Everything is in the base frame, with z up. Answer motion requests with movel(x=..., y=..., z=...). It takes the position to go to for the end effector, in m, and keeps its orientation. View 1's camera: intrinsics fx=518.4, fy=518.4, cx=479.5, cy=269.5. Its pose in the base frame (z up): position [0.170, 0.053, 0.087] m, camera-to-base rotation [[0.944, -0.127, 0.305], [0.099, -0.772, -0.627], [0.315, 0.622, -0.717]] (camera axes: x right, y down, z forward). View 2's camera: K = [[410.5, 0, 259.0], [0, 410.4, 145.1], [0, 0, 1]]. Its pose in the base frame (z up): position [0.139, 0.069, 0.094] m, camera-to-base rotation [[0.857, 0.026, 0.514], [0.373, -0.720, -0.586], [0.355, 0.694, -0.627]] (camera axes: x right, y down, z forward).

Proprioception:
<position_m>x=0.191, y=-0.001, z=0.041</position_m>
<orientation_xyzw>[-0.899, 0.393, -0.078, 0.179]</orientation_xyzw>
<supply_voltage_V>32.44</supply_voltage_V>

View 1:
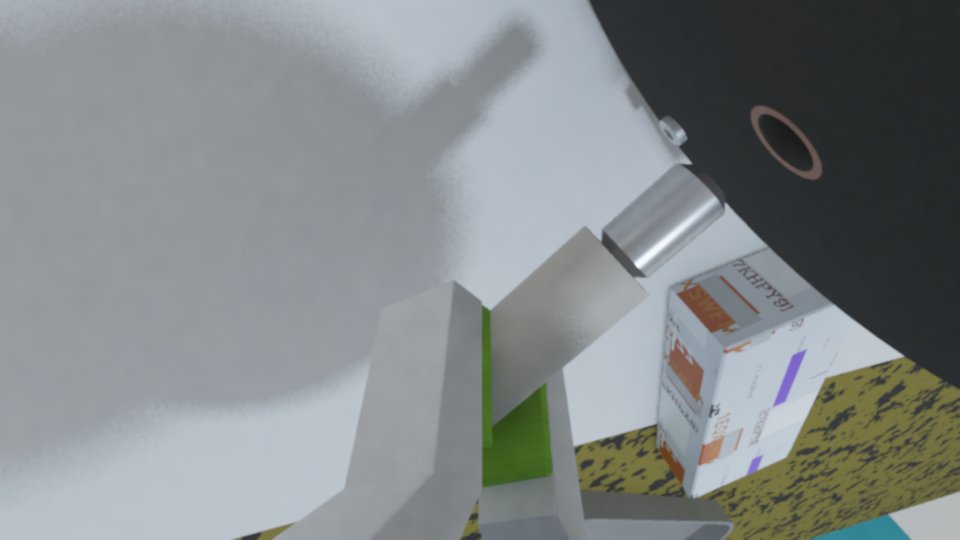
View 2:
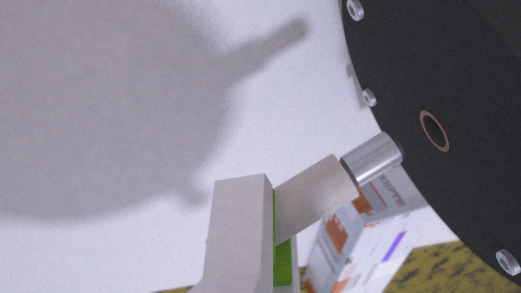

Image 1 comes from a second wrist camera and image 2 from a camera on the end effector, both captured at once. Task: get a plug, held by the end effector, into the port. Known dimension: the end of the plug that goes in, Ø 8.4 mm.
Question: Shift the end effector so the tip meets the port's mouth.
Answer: movel(x=0.200, y=0.003, z=0.041)
